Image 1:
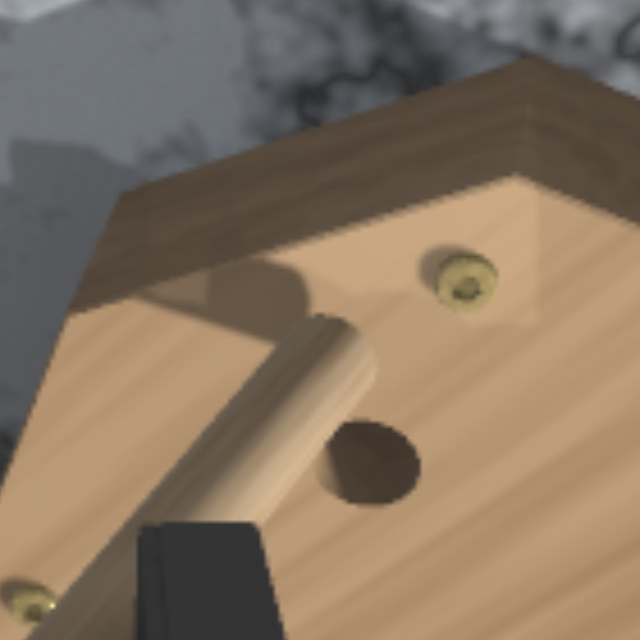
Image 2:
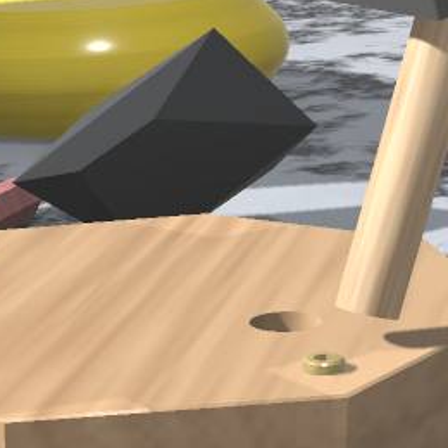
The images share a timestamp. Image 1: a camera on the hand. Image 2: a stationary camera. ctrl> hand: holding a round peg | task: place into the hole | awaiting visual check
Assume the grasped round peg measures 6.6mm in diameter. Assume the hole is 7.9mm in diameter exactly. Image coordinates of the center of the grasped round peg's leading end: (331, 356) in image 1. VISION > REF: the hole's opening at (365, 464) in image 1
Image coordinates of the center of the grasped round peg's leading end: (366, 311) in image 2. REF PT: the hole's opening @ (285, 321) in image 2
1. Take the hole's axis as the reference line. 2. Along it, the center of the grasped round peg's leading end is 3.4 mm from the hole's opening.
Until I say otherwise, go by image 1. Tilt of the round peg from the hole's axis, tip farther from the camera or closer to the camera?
closer
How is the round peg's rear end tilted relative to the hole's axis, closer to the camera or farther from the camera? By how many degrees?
2.9° farther
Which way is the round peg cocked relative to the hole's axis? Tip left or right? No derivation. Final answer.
right
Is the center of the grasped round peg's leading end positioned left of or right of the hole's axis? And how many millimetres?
4.1 mm left
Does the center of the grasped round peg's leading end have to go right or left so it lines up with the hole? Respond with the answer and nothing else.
right
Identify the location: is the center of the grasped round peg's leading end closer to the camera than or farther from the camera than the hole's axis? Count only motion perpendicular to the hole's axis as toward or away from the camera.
closer
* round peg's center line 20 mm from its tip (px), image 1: (195, 523)
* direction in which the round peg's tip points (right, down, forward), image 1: [0.50, -0.56, 0.66]
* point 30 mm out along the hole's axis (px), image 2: (292, 41)
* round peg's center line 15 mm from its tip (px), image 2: (407, 167)
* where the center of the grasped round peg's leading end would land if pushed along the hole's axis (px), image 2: (365, 343)
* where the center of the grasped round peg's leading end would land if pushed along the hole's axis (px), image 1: (339, 328)
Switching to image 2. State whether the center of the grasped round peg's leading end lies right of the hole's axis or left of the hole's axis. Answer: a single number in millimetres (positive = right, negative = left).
8.4
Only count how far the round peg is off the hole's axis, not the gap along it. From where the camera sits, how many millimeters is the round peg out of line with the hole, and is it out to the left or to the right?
8.4 mm, to the right
